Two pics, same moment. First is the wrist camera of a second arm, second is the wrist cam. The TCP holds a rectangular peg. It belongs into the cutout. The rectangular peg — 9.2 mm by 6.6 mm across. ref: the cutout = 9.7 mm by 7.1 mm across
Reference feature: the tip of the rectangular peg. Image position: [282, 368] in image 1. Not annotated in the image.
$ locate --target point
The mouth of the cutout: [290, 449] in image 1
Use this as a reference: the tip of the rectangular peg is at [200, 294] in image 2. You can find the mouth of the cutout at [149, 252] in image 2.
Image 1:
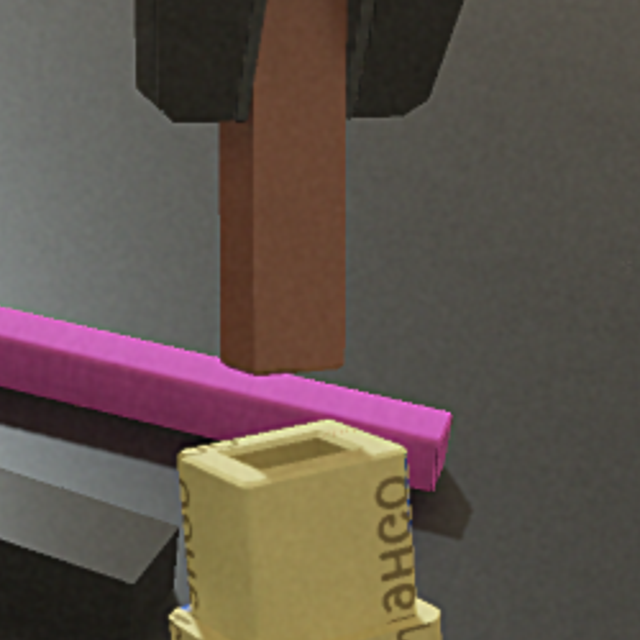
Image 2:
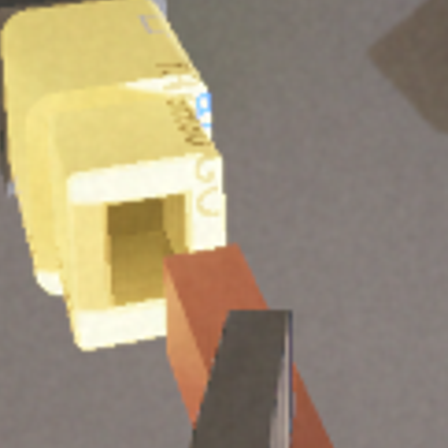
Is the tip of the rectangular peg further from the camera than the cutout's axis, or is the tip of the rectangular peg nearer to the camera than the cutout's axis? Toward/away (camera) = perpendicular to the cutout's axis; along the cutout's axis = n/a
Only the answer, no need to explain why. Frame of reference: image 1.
further
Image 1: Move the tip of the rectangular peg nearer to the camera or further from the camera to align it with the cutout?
nearer
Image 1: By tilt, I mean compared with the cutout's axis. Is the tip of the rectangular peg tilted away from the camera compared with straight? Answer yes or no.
no
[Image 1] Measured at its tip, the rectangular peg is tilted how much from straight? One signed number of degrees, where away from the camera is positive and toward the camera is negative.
-3.4°
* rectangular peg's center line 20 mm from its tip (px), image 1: [282, 145]
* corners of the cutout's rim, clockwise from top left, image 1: [223, 451], [317, 431], [357, 446], [261, 468]
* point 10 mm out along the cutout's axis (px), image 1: [281, 340]
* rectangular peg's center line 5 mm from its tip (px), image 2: [213, 326]
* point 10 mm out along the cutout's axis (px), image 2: [169, 302]
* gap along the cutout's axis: 6.6 mm
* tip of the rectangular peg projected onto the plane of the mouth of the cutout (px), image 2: [186, 262]
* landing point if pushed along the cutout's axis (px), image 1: [287, 439]
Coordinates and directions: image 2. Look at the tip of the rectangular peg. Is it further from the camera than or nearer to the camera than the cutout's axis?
further
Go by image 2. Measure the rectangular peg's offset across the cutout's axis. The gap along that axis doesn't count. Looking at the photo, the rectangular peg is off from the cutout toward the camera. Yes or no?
No
